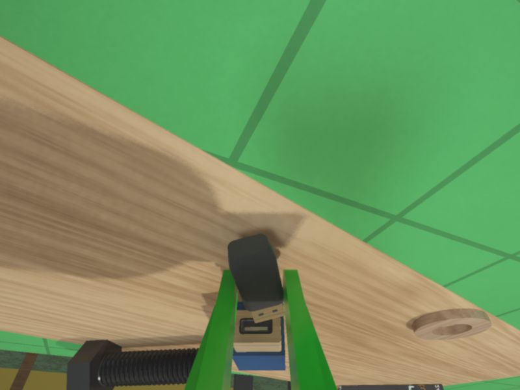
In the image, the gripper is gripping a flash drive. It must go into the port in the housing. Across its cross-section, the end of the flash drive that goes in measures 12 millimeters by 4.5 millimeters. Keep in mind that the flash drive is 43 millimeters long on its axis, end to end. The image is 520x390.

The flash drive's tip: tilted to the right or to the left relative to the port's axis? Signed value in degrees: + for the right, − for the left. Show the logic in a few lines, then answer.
Tip at [269, 314]
30 mm back along its center line: [255, 270]
If it were straight, that would be at [264, 280]
The difference has a component of 7.3 px to the left
At about 3.15 px/mm, that's 7.3 / 3.15 = 2.3 mm
Its rear end leans asin(2.3 / 30) = 4° that way, so its tip points to the right
=> 4

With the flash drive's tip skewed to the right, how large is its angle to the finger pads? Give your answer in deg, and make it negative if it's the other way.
9

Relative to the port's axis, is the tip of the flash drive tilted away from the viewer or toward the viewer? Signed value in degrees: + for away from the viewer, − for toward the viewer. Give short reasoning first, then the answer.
Tip at [269, 314]
30 mm back along its center line: [255, 270]
If it were straight, that would be at [264, 280]
The difference has a component of 11.8 px away from the viewer
At about 2.91 px/mm, that's 11.8 / 2.91 = 4.1 mm
Its rear end leans asin(4.1 / 30) = 8° that way, so its tip points toward the viewer
=> -8

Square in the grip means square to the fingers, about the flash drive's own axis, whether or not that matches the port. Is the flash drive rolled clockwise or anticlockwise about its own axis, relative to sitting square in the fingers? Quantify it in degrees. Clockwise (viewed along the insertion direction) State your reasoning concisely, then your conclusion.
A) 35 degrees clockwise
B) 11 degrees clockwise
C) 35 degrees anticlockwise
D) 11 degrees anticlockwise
Across its tip, its midline runs from [254, 318] to [283, 310]
Square in the fingers, that would run from [253, 315] to [284, 313]
So it's rolled about 11° anticlockwise
=> D

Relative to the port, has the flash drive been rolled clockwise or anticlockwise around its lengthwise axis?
anticlockwise

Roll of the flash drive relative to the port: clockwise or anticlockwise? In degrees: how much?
anticlockwise, 12 degrees
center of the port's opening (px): [255, 325]
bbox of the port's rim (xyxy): [241, 319, 270, 332]
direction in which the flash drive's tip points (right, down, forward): [0.16, 0.73, 0.66]
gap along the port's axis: 13.1 mm
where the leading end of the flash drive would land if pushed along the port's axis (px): [270, 325]
